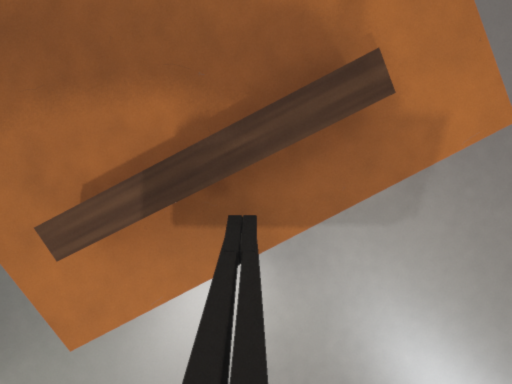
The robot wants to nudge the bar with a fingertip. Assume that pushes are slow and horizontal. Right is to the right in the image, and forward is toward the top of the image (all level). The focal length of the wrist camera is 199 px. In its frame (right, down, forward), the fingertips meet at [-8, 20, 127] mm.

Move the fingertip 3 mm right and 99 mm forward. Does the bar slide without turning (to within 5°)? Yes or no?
No
